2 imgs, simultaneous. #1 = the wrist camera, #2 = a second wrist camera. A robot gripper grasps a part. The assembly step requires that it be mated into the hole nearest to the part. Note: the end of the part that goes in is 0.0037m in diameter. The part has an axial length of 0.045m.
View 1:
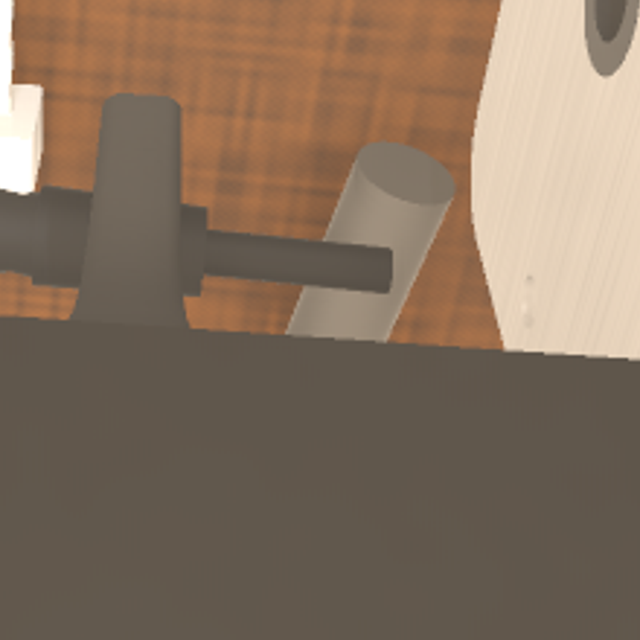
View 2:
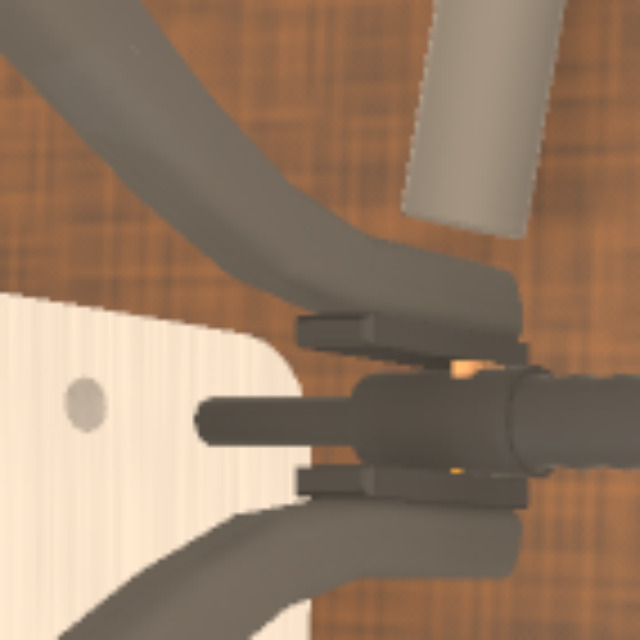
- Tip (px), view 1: [389, 271]
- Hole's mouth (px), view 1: [529, 301]
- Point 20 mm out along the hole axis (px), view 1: [275, 281]
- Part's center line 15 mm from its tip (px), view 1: [201, 251]
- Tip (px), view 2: [210, 421]
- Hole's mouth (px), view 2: [86, 404]
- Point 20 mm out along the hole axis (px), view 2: [302, 400]
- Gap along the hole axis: 11 mm
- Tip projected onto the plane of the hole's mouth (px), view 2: [92, 423]
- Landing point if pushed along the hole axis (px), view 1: [531, 282]
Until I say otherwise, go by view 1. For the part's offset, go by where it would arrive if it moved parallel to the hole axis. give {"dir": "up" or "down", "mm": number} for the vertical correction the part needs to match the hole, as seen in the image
{"dir": "down", "mm": 2}
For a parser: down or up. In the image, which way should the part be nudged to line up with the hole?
down
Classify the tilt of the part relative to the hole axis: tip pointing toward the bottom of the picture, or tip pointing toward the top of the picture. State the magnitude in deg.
Down, 1°
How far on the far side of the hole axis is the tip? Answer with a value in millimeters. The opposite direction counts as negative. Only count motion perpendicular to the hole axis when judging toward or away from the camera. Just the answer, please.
0
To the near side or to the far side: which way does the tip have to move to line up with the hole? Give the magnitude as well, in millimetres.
0 mm
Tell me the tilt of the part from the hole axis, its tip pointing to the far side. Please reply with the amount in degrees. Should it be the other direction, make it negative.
-1
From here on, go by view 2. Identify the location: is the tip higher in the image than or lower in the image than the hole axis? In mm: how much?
Lower, 1 mm
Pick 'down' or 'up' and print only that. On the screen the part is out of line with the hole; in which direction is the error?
down
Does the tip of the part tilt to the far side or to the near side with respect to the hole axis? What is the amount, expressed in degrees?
Near side, 1°
